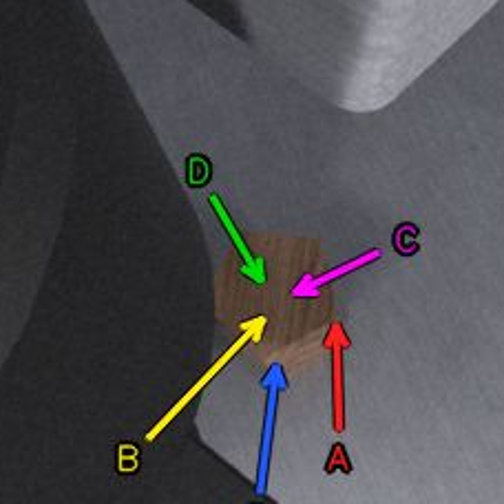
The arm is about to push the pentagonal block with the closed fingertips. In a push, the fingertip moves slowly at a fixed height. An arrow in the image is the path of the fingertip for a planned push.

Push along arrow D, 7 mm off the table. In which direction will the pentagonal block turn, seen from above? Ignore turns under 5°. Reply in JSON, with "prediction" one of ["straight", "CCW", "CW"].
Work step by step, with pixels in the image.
The push goes from [213, 197] to [260, 280].
In the image, it goes mostly down.
The center of mass is at [279, 308]. Projected to the push's height, it's at [282, 318].
The push's line passes through the center of mass.
Pushing down, through the center of mass, slides it with almost no turn.
Answer: {"prediction": "straight"}
